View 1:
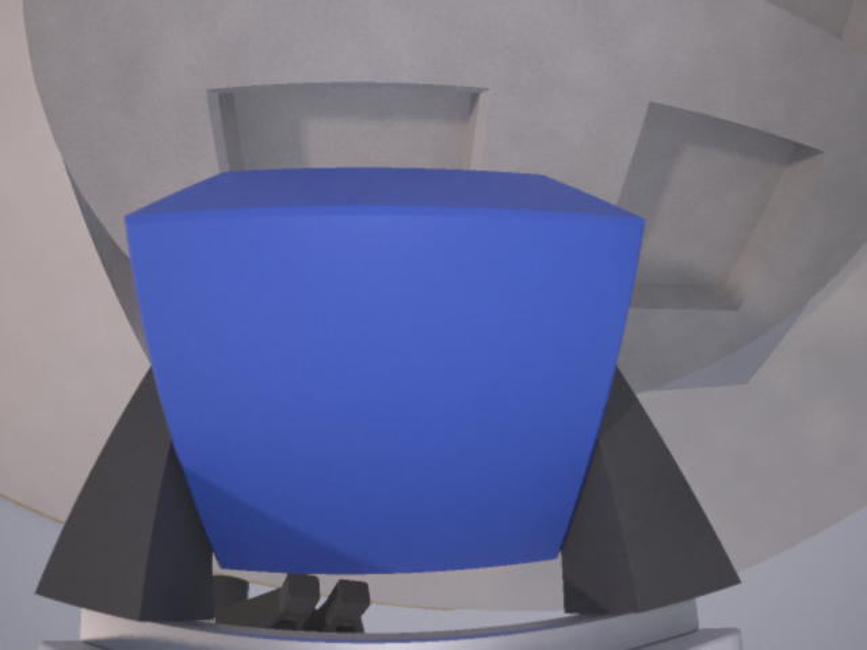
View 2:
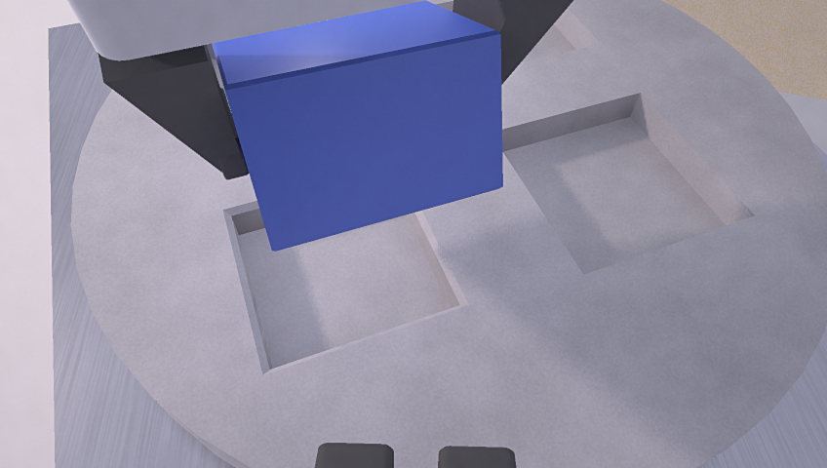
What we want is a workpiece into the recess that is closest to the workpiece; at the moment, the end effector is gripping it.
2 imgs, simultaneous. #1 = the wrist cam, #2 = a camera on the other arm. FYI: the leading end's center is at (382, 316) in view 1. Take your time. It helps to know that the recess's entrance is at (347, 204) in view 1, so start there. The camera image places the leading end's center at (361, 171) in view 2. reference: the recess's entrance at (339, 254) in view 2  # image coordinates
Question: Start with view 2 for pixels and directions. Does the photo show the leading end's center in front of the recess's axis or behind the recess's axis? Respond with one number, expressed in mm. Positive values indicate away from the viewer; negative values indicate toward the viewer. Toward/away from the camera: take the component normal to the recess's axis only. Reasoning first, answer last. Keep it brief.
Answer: View 2: leading end at (361, 171), recess at (339, 254)
View 1: leading end at (382, 316), recess at (347, 204)
Let g be the gap along the axis, d the offset away from view 2's camera, and s the offset to the right in view 2
s ≈ 9.5 mm
In view 2 it looks 21.8 mm out along the axis: 0.57 g + 0.82 d - 0.04 s = 21.8
In view 1 it looks 20.6 mm out along the axis: 0.53 g - 0.85 d + 0.05 s = 20.6
Solving: g = 38.5 mm, d = 0.3 mm
So: 0.3

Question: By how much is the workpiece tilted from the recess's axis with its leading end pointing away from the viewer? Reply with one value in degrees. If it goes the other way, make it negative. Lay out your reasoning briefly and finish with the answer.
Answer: If it were straight, the workpiece would be seen about 43° from end-on
It's seen about 64° from end-on
Its rear end leans 64 - 43 = 21° away from the viewer, so its leading end points toward the viewer
So: -21

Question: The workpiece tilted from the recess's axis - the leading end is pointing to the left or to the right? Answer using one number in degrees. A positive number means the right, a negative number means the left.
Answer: 3
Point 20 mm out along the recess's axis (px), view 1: (340, 251)
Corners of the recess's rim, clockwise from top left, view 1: (215, 96), (481, 95), (453, 293), (251, 292)
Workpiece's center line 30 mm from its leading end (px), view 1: (385, 405)
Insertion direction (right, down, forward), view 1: [-0.07, -0.72, 0.69]
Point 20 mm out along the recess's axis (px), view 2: (333, 217)
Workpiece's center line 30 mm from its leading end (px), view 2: (342, 63)
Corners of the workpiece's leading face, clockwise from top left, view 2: (247, 157), (419, 117), (498, 188), (275, 251)
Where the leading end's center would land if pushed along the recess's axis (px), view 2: (367, 250)
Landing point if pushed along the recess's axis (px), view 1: (384, 209)
